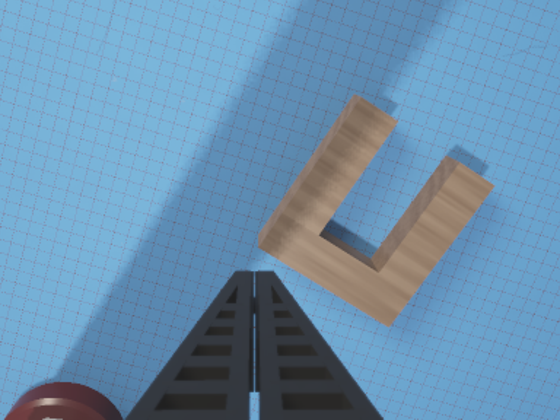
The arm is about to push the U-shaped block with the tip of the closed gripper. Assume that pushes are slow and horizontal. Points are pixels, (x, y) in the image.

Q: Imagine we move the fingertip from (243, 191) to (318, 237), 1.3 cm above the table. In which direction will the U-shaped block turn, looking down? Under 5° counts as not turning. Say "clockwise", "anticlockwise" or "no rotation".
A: anticlockwise
